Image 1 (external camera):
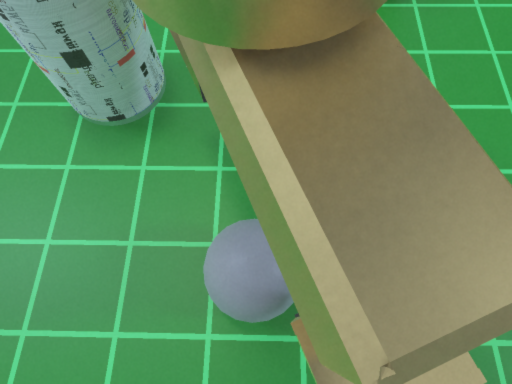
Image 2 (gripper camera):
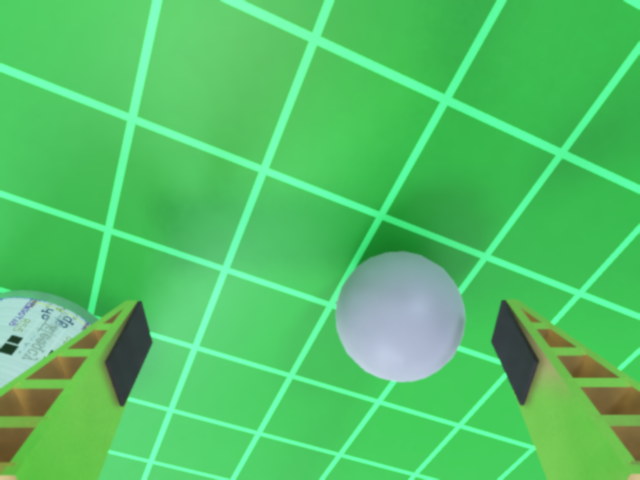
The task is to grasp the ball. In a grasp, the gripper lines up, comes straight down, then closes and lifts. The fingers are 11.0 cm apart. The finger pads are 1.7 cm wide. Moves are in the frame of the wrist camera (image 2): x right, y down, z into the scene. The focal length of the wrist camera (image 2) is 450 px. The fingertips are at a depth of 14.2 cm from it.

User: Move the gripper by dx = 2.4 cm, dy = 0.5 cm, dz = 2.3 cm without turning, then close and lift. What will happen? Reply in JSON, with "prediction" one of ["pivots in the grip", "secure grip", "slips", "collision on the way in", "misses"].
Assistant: {"prediction": "secure grip"}
